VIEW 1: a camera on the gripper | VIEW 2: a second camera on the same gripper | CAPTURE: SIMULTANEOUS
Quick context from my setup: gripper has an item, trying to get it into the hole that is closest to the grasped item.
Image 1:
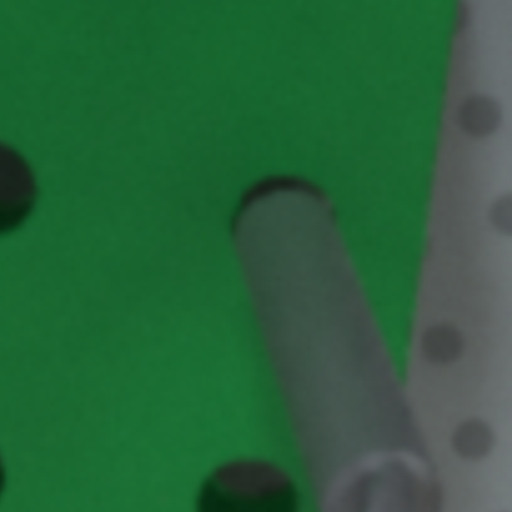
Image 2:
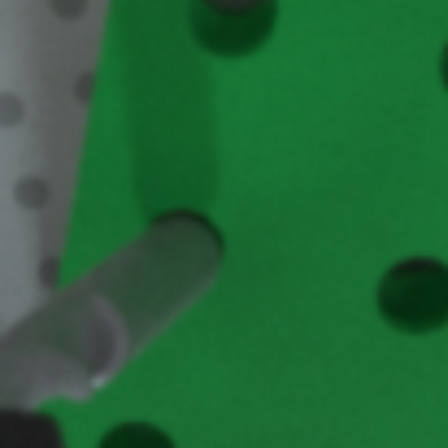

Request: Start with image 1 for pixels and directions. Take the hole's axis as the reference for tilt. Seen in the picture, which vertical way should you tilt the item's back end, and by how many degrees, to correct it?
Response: Up, 14°

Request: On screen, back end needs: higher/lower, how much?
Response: Higher, 14°

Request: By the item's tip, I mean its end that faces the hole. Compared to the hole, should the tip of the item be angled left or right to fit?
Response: Right.

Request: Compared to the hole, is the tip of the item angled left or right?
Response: Left.

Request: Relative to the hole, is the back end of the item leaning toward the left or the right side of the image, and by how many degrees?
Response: Toward the right side, 10 degrees
